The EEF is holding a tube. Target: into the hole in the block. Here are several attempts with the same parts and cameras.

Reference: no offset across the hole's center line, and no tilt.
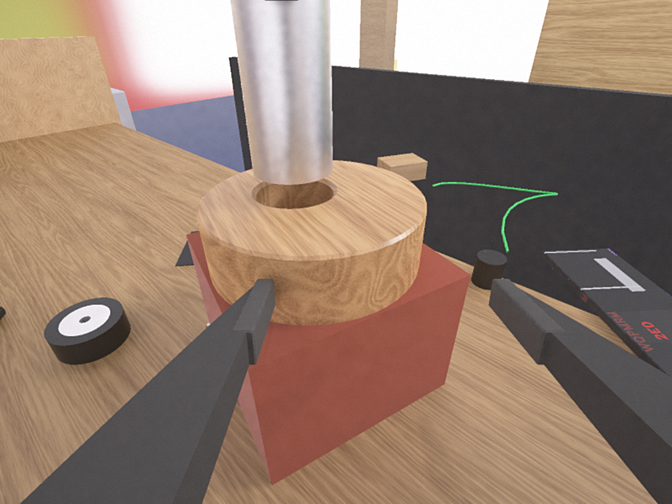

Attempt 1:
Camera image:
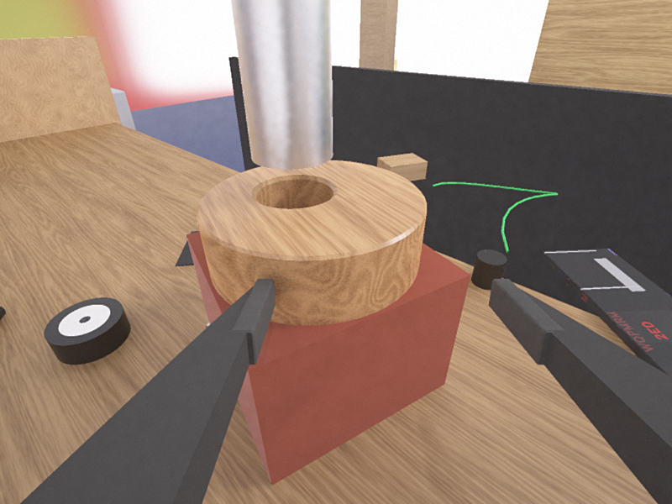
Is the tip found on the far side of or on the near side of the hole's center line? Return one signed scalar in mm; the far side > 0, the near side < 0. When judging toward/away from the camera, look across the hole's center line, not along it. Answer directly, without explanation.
0.2
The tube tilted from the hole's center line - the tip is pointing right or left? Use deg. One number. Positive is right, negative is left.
0
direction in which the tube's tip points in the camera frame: [0.01, 0.85, 0.53]

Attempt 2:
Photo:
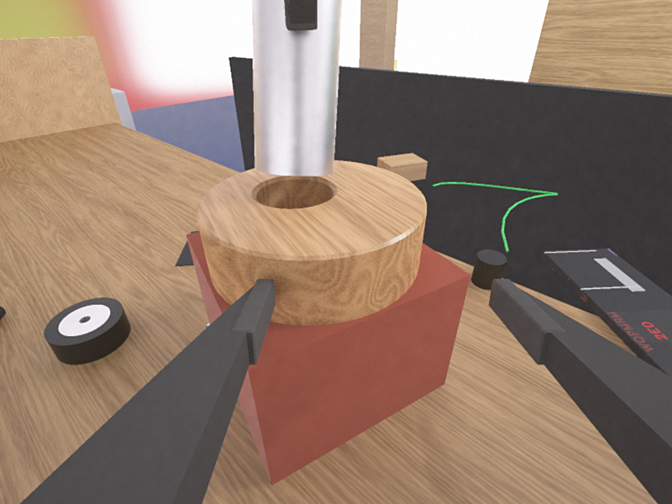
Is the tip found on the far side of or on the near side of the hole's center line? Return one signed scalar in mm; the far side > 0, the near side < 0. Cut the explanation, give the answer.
2.6
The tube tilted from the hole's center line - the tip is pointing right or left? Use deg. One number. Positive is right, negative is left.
-5
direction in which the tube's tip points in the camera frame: [-0.06, 0.94, 0.34]

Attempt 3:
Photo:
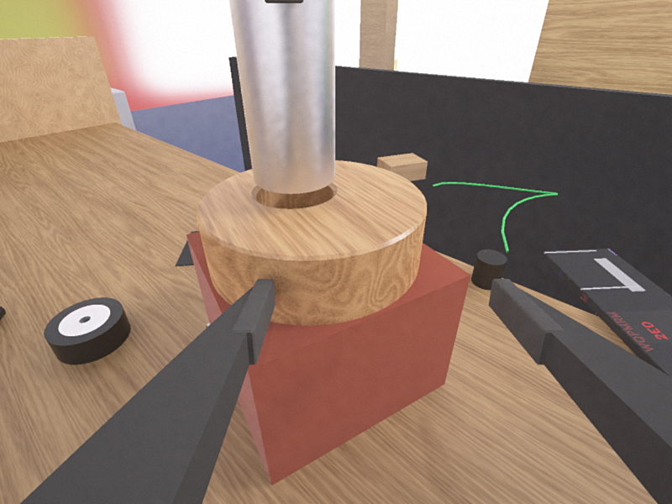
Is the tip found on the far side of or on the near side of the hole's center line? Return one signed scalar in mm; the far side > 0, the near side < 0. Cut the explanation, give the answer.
-5.8
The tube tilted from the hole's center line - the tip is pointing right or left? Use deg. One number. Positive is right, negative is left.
0
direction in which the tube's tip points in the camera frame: [0.00, 0.82, 0.58]

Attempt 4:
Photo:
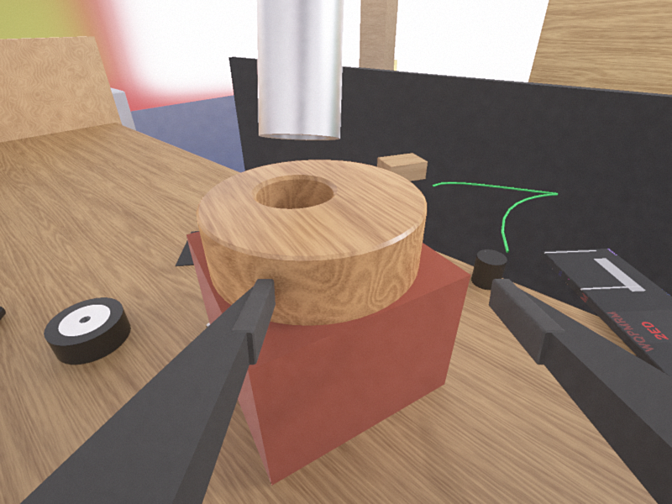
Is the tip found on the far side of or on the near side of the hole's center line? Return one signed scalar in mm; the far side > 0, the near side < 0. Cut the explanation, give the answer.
4.6
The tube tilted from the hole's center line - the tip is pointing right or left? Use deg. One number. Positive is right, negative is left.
-4
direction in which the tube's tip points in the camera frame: [-0.03, 0.97, 0.22]

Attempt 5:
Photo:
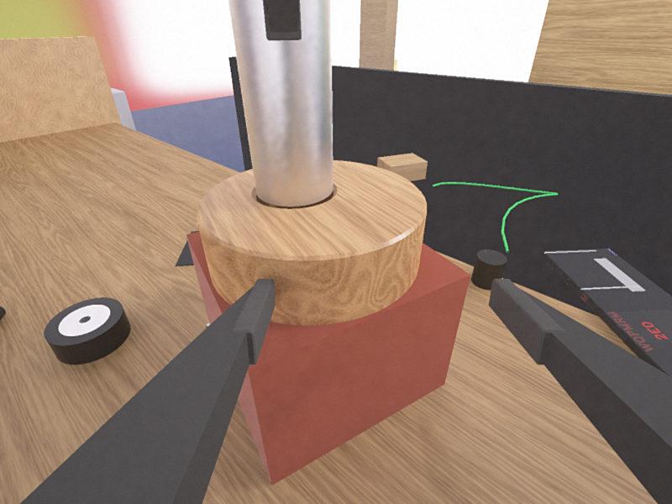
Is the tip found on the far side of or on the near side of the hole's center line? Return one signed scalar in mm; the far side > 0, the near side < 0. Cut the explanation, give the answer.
0.0
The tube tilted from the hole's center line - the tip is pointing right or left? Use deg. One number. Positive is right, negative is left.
0
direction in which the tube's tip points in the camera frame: [0.01, 0.82, 0.57]

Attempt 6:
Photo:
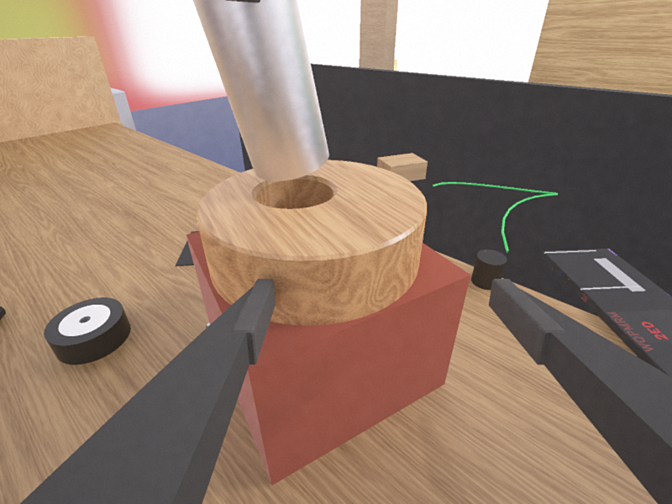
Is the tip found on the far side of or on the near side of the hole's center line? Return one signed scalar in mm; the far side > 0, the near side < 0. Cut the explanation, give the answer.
8.0
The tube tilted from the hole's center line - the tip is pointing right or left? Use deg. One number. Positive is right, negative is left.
11
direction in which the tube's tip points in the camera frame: [0.18, 0.75, 0.63]

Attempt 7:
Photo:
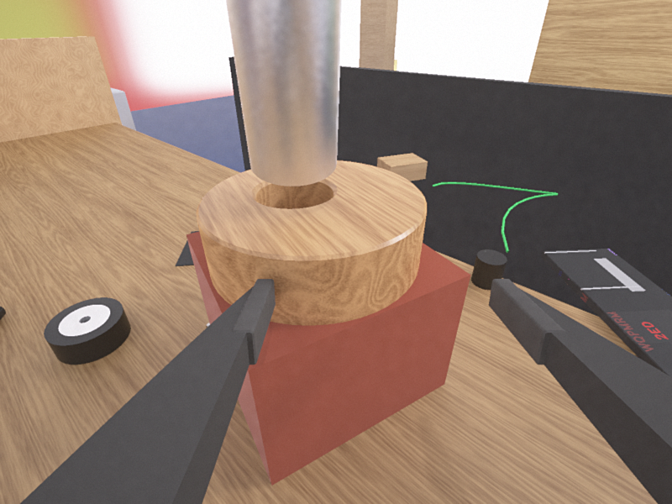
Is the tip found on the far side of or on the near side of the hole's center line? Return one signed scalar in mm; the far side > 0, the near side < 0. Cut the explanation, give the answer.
-12.0
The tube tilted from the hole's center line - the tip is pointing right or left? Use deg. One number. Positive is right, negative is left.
-1
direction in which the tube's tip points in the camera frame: [-0.03, 0.73, 0.68]
